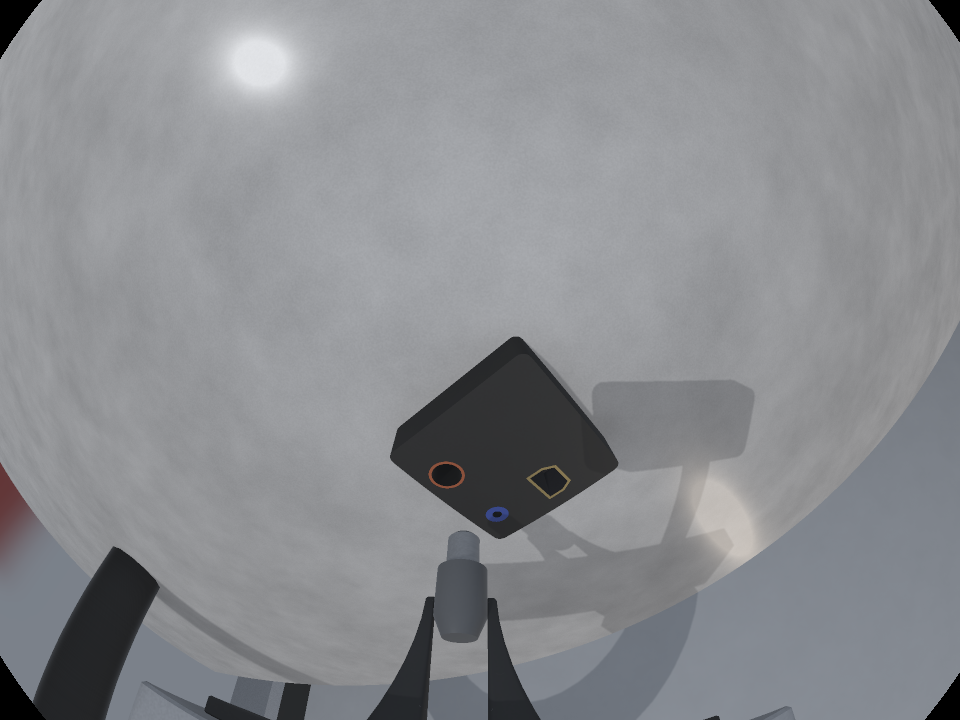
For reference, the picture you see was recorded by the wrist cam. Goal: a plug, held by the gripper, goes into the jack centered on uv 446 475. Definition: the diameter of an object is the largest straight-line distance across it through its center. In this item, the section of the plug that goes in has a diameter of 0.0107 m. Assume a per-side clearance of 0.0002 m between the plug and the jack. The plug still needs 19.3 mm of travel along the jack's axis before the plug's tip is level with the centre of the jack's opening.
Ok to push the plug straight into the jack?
Not yet. Swing the plug's tail end 3 deg right and 5 deg towards the camera, pivoting on its leading end. Shift the plug 6.4 mm left and 11.7 mm towards the camera. Then push it straight in.
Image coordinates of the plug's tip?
[464, 536]
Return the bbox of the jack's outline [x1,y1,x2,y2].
[431, 463, 461, 486]
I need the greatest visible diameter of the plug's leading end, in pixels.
22 px
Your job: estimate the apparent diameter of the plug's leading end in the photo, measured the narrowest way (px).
12 px
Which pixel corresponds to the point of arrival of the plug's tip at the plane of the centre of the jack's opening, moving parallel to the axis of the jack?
[463, 498]
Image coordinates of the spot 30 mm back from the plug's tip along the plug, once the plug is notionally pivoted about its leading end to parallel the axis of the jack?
[466, 612]
